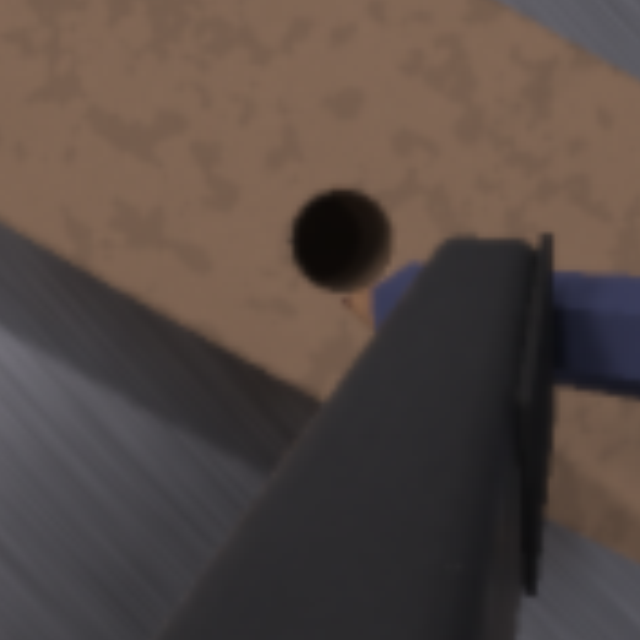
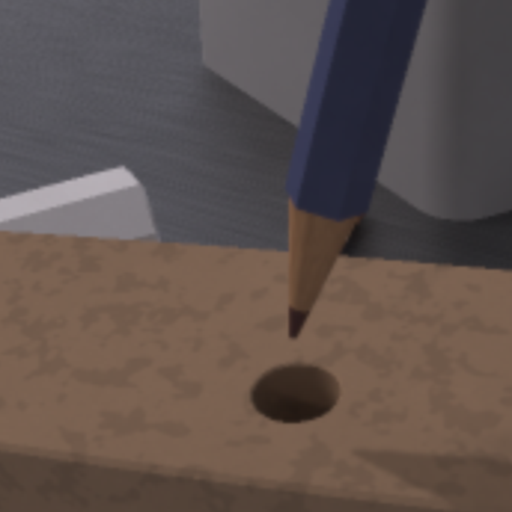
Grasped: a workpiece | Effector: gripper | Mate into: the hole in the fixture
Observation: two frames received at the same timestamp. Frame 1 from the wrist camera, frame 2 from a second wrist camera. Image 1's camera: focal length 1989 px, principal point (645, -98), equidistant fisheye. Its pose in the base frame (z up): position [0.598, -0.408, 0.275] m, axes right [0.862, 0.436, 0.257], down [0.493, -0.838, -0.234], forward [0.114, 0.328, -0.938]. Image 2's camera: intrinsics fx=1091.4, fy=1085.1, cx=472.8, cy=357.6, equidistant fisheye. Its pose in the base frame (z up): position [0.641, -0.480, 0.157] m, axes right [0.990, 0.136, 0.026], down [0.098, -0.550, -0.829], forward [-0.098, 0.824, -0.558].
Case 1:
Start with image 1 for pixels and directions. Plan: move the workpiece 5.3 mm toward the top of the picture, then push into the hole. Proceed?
No. Tilt the workpiece's back end 16.3° left, pivoting on its leading end. Then make that move, and guide it straight in.

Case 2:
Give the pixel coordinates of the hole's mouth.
(343, 241)

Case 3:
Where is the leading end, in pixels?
(346, 302)

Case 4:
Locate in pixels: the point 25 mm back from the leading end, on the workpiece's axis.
(458, 316)

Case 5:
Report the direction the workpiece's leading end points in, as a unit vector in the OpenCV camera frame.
[-0.48, 0.14, 0.87]

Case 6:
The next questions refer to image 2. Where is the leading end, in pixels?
(293, 336)

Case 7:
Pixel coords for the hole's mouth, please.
(296, 391)

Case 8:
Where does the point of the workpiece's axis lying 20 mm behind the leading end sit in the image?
(336, 159)

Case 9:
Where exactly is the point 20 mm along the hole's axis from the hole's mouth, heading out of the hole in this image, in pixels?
(279, 239)

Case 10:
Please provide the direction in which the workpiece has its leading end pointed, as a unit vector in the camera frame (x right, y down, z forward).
[-0.28, 0.80, 0.53]

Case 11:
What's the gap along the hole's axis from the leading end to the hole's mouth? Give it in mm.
11.7 mm

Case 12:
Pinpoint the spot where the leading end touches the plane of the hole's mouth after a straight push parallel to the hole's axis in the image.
(303, 422)

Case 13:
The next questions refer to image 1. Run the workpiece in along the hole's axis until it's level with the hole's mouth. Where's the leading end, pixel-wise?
(337, 296)
